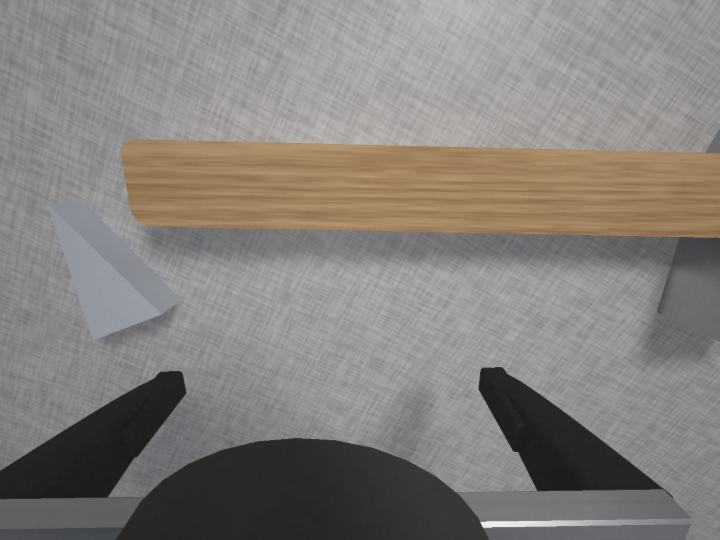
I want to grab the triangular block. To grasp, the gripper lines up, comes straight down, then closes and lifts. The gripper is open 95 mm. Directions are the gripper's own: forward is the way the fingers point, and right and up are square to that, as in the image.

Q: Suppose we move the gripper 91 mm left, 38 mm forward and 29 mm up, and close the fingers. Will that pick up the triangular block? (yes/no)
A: yes

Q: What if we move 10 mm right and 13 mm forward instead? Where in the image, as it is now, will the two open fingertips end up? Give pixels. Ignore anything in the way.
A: (232, 359) and (494, 356)
